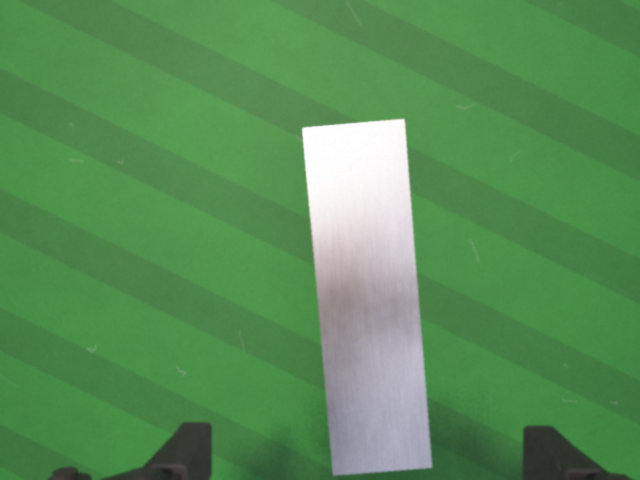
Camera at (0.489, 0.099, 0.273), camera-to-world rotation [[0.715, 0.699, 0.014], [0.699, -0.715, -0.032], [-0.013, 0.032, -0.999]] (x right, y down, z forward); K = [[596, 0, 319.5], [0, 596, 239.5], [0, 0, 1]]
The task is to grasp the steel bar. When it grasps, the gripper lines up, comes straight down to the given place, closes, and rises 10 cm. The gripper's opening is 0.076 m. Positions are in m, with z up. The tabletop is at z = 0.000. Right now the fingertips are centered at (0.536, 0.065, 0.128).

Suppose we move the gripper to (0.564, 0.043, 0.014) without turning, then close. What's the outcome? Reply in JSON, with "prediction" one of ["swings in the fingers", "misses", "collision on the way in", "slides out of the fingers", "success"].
{"prediction": "swings in the fingers"}

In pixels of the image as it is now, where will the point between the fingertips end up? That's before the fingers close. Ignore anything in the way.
(360, 432)

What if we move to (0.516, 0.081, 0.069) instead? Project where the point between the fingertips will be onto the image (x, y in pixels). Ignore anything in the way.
(346, 313)

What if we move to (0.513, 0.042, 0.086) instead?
(255, 402)

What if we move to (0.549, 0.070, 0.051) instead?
(386, 387)

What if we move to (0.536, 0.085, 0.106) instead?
(410, 372)
